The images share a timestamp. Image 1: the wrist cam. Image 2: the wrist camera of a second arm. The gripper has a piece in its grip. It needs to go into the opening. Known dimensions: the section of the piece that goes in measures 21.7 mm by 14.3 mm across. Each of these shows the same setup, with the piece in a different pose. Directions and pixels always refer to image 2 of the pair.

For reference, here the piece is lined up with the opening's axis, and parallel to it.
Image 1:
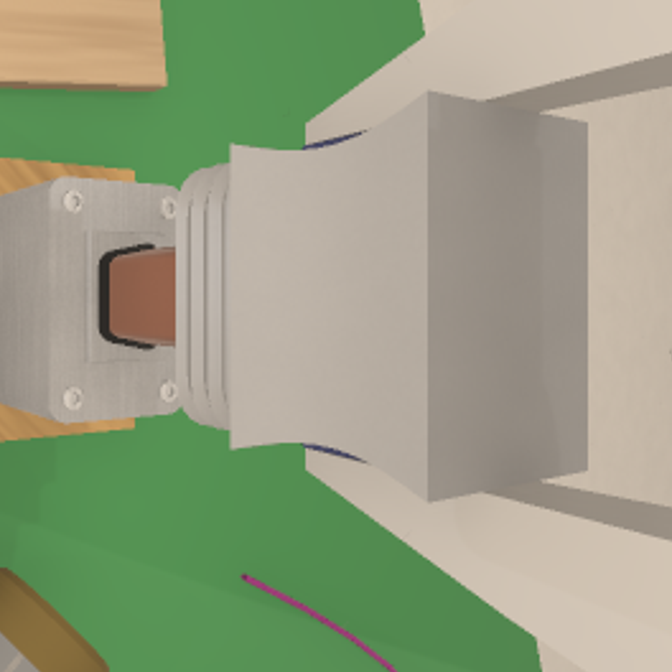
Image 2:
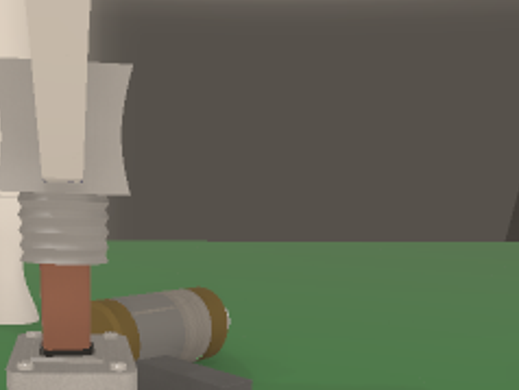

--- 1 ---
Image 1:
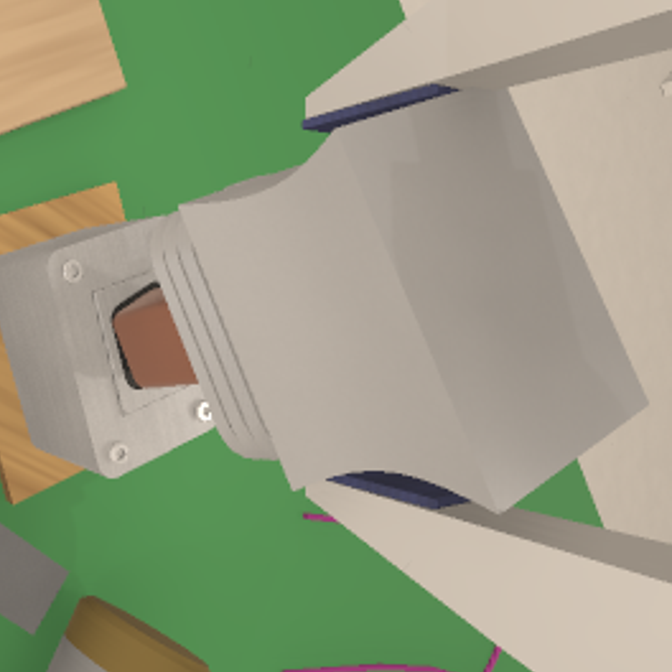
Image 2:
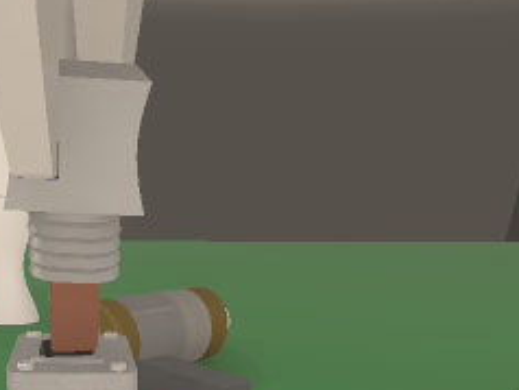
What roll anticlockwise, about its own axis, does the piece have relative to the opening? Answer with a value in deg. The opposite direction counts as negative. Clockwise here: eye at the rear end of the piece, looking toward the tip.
0
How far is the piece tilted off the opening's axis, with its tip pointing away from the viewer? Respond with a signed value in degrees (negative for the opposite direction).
12

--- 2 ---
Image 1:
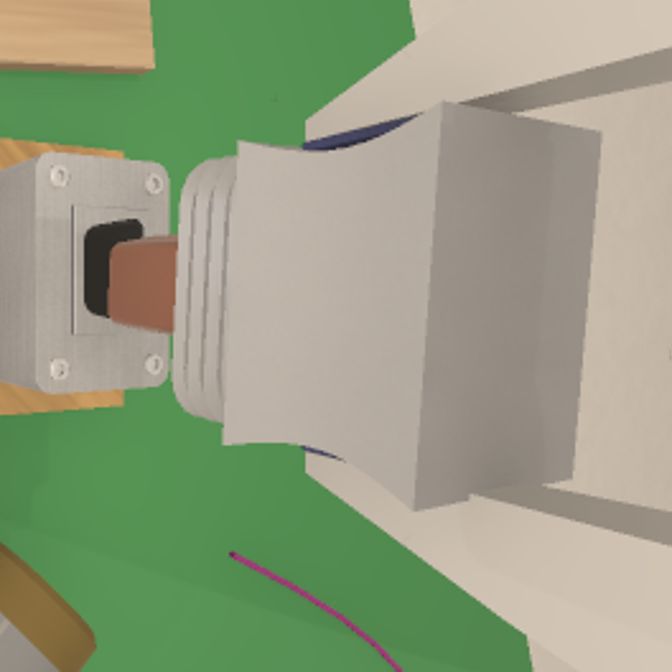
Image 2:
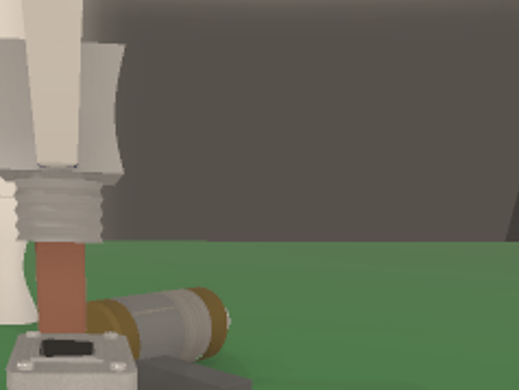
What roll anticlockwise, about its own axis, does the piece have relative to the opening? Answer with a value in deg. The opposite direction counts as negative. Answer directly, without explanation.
0
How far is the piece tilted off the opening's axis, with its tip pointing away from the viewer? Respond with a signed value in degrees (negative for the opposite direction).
-4
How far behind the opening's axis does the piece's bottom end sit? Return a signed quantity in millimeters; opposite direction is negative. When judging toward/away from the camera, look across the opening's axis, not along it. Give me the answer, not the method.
3

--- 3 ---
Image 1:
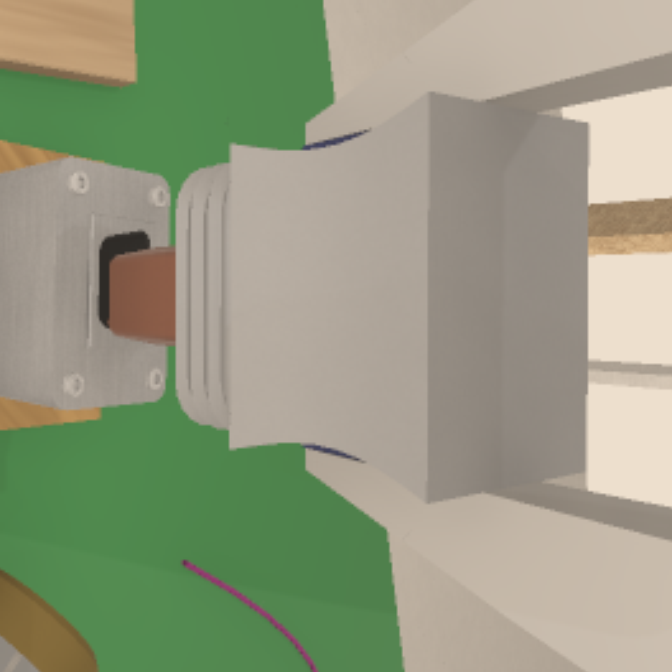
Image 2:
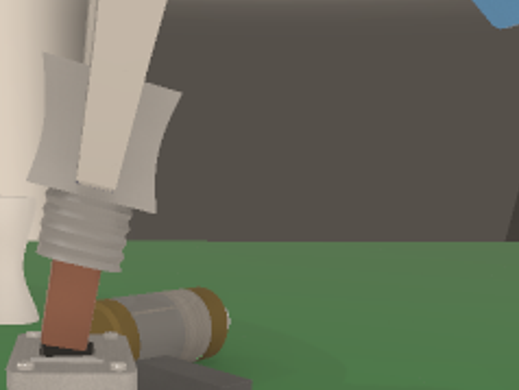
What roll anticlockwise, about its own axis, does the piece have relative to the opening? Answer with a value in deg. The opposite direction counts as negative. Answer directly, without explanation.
2
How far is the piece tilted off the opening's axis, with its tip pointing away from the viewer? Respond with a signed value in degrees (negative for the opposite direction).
0
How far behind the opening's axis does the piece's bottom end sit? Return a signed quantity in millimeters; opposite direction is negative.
3

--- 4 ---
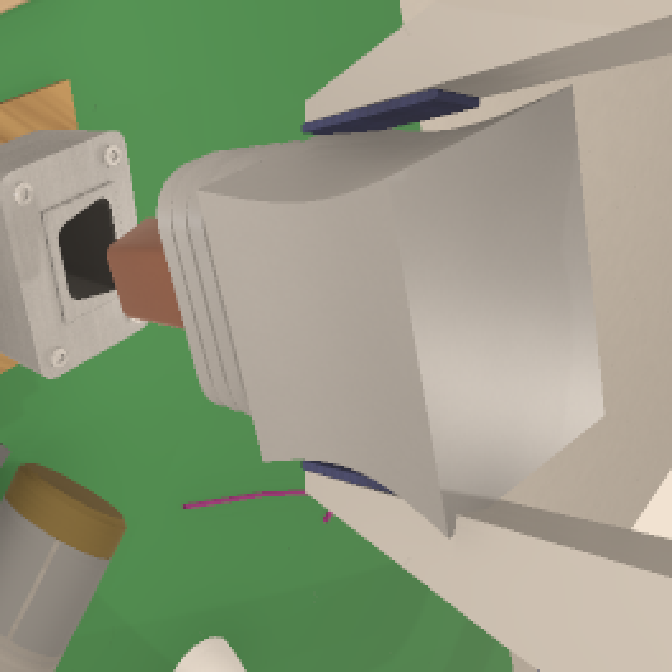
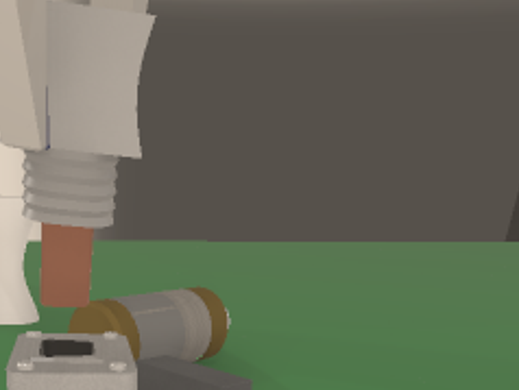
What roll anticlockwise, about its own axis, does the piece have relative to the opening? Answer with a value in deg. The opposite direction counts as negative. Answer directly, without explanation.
0
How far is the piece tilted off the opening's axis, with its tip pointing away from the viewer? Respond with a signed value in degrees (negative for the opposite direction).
9
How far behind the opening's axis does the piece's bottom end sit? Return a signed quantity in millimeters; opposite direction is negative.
2

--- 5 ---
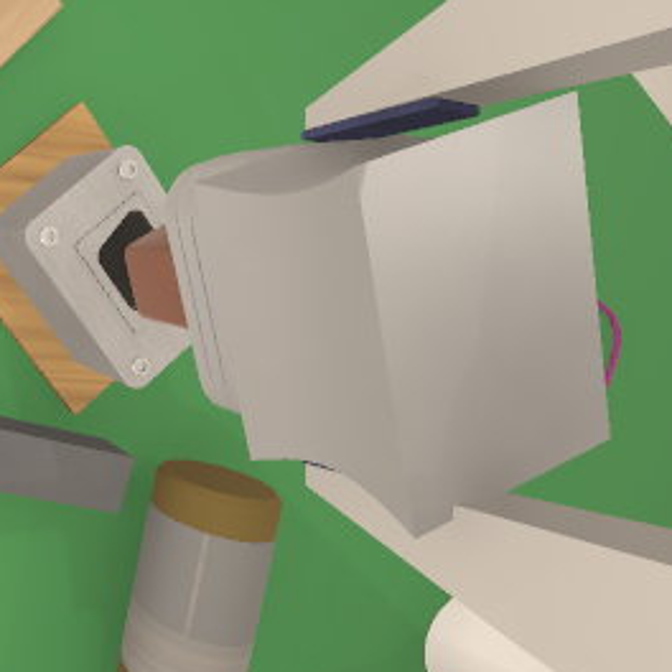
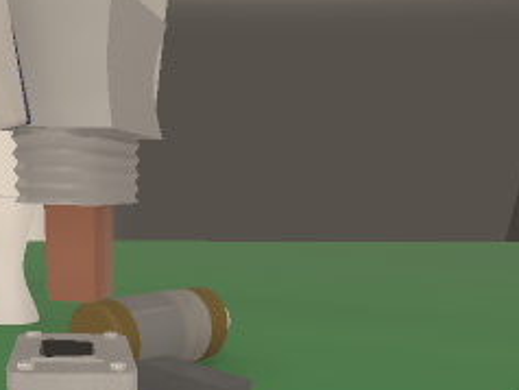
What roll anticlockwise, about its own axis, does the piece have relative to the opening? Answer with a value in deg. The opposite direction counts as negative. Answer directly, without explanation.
-22
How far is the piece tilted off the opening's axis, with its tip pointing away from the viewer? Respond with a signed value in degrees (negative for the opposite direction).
0
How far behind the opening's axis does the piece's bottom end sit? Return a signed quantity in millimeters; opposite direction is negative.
-2
